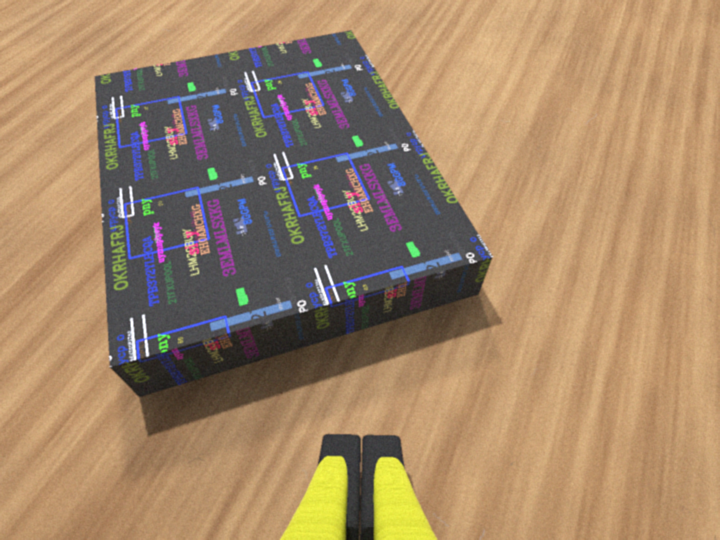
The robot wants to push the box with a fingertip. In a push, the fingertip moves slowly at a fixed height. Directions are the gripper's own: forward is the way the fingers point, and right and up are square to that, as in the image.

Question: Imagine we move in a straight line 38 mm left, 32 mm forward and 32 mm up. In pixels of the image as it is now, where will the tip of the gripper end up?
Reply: (238, 300)

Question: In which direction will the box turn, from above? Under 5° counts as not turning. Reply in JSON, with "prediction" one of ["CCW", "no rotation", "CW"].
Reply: {"prediction": "CW"}
